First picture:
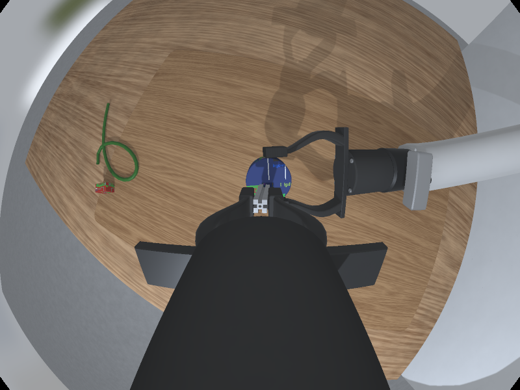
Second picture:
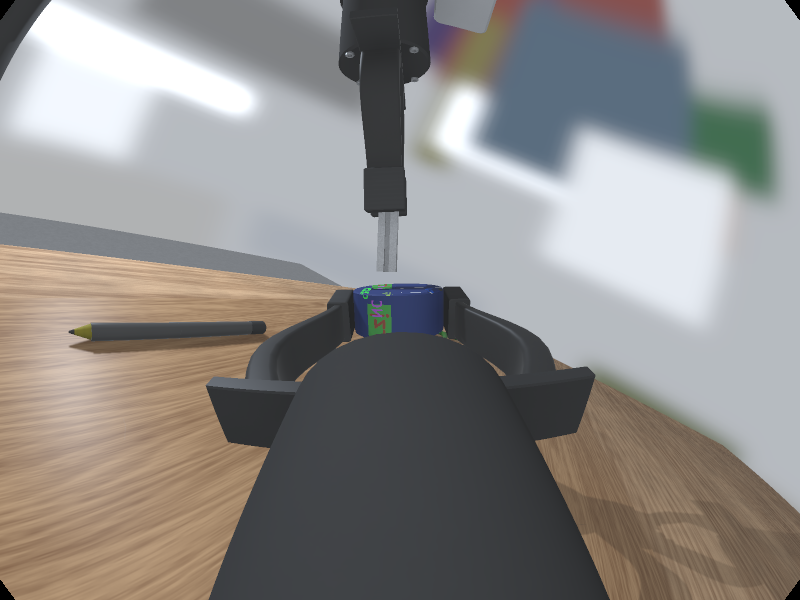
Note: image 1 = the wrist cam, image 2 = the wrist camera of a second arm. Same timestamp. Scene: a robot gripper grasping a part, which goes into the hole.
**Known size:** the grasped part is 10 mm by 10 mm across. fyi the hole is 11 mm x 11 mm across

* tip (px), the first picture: [264, 189]
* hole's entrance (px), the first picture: [268, 188]
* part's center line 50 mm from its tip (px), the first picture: [260, 204]
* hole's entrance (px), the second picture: [384, 288]
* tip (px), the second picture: [386, 271]
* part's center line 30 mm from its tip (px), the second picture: [388, 216]
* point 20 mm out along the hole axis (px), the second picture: [382, 250]
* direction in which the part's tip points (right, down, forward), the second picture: [-0.03, 1.00, 0.09]
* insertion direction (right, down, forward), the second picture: [0.03, 0.99, 0.16]
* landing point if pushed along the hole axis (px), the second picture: [387, 287]
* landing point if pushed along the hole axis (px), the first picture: [264, 187]

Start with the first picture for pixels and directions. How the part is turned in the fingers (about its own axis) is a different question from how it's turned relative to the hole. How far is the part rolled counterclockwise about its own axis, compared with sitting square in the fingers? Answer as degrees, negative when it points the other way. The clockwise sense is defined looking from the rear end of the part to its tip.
0

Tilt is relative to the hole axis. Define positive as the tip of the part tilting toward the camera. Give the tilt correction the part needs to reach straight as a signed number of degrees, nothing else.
4

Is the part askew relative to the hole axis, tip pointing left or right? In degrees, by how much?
right, 4°

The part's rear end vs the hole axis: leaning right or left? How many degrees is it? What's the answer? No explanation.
left, 4°

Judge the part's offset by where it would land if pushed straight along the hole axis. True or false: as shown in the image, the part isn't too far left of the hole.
False

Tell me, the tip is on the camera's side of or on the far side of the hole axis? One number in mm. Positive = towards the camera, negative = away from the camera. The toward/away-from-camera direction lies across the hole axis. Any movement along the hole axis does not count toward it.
2

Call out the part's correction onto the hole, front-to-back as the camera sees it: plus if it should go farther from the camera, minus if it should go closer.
+2 mm

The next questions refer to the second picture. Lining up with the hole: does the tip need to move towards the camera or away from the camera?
towards

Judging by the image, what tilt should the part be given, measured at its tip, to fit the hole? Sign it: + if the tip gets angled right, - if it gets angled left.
4°

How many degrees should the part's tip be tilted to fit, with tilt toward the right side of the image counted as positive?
4°
